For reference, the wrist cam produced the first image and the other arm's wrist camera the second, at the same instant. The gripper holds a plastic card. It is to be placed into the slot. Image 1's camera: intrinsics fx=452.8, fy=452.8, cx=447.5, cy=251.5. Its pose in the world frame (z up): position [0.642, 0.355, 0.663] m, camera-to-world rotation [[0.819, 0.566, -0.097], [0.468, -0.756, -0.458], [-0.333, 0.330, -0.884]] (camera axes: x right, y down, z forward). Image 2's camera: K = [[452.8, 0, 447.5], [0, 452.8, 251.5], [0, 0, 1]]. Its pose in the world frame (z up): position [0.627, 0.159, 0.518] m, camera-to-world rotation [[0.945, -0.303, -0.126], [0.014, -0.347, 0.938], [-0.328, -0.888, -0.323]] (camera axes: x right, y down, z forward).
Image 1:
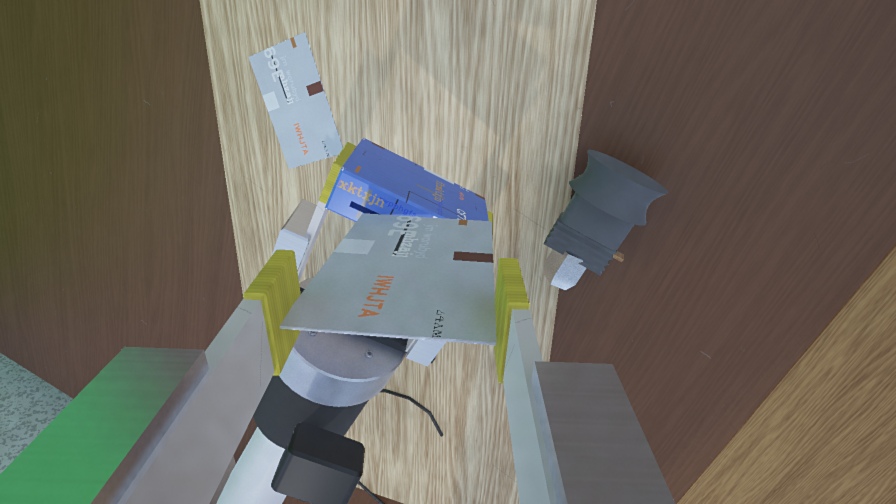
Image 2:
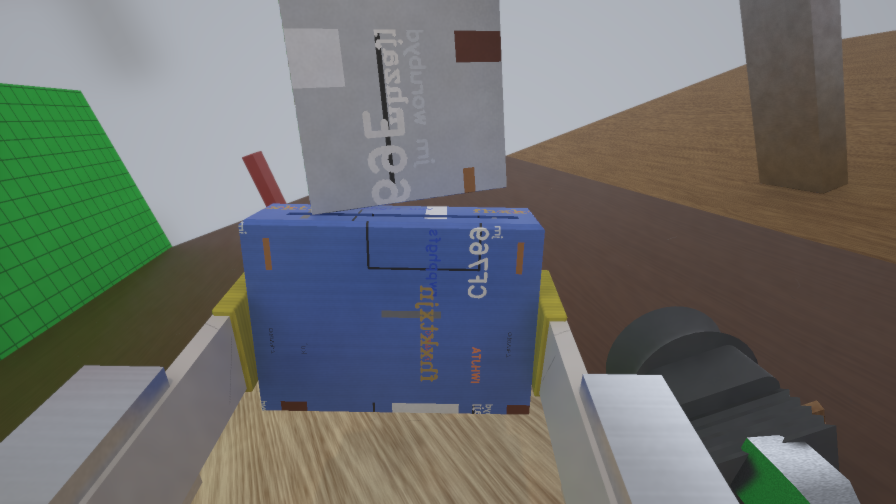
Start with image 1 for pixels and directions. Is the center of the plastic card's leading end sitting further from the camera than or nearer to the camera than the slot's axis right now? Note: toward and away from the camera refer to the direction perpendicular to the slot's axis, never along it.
Nearer
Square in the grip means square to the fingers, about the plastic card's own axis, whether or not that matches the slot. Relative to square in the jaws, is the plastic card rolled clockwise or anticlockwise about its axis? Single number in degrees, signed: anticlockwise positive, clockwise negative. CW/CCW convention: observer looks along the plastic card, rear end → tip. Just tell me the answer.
0
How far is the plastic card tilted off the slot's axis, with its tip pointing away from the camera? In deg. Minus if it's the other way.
4
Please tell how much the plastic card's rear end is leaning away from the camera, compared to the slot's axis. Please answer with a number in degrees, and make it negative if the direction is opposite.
-4
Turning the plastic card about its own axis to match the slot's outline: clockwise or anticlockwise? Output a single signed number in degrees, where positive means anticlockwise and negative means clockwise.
-25
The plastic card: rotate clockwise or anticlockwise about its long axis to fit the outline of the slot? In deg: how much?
25° clockwise
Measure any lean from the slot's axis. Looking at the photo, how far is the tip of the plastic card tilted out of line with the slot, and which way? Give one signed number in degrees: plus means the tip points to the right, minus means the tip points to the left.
4°
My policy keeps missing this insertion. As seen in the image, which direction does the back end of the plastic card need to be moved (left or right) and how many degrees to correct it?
Right, 4 degrees
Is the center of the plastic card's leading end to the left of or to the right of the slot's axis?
Right
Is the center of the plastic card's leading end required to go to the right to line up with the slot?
No
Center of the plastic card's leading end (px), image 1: (426, 218)
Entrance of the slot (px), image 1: (411, 231)
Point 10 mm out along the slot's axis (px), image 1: (409, 242)
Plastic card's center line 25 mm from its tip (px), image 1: (418, 240)
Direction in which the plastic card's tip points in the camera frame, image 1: [0.07, -0.40, 0.91]
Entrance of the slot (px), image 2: (403, 215)
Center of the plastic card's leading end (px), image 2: (417, 199)
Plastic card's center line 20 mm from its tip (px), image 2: (410, 120)
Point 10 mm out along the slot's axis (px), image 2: (402, 174)
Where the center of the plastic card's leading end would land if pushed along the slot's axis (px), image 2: (417, 207)
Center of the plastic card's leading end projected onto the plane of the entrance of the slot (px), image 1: (427, 216)
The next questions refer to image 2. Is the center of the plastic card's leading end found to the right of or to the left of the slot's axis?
Right
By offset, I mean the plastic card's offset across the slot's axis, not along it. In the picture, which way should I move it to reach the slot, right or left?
left
